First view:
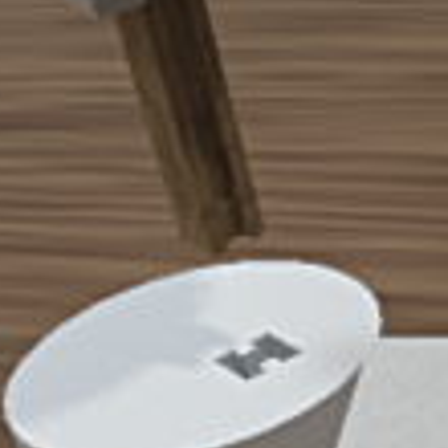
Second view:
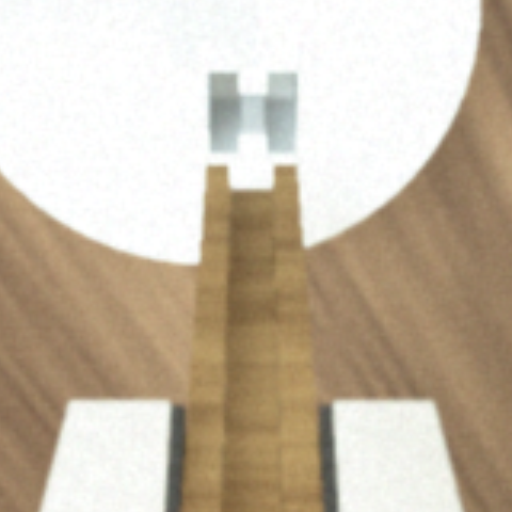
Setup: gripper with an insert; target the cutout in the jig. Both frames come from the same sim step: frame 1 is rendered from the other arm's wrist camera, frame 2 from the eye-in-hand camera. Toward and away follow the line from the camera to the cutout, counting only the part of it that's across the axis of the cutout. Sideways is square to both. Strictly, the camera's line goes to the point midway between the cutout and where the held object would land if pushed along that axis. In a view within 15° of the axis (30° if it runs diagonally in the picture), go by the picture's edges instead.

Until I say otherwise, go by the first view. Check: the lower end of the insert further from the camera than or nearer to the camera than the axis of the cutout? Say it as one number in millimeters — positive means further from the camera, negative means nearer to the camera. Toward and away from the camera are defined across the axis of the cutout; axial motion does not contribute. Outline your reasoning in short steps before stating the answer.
The first view: tip at (224, 239), cutout at (257, 356)
The second view: tip at (251, 202), cutout at (252, 114)
Let g be the gap along the axis, d the offset away from the first view's camera, and s the offset to the right in the first view
s ≈ -0.1 mm
In the first view it looks 22.6 mm out along the axis: 0.87 g + 0.49 d = 22.6
In the second view it looks 10.7 mm out along the axis: 0.41 g - 0.83 d + 0.39 s = 10.7
Solving: g = 26.0 mm, d = -0.1 mm
=> -0.1
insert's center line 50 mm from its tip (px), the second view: (251, 463)
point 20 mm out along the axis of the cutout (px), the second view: (252, 179)
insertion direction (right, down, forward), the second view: [0.00, -0.57, 0.82]
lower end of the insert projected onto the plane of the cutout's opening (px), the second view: (251, 114)
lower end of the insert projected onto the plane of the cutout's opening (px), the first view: (257, 356)
